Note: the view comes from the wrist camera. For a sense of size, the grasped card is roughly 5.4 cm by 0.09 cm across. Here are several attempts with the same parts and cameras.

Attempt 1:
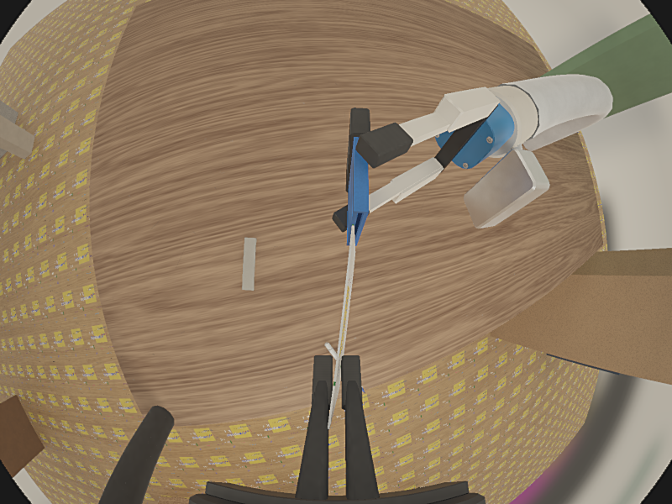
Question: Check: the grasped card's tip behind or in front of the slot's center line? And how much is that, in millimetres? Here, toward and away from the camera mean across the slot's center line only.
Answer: Behind, 4.8 mm
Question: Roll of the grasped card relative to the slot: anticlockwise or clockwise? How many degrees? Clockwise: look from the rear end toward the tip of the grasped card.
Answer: Anticlockwise, 5°
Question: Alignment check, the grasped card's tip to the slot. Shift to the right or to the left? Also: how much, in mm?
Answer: Right, 0.5 mm

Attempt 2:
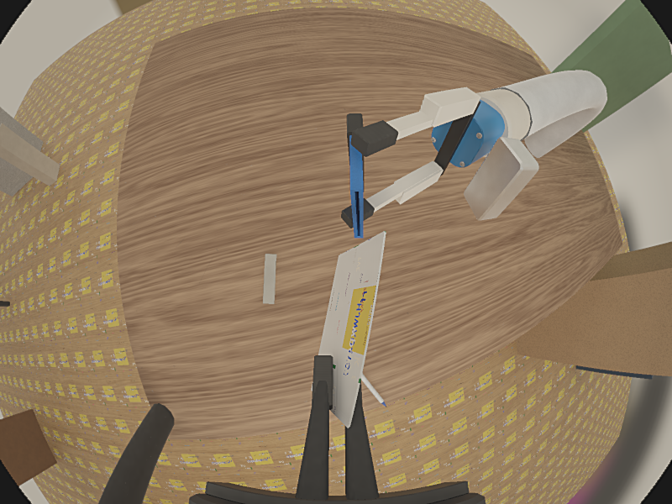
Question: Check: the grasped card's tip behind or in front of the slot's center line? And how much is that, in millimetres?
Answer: 0.0 mm
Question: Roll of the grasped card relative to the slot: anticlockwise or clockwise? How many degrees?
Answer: Clockwise, 28°
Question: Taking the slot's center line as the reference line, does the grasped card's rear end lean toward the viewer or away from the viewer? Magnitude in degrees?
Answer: 0°
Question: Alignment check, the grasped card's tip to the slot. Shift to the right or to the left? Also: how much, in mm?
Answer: 0.0 mm

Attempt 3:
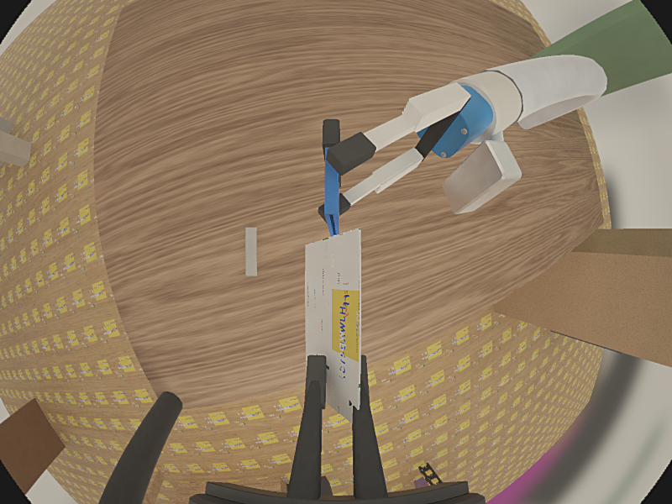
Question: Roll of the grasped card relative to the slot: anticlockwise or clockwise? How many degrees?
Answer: Clockwise, 31°
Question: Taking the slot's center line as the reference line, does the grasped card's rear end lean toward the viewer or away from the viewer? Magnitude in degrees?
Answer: 0°
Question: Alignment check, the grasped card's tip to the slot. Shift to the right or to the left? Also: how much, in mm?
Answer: Right, 3.0 mm
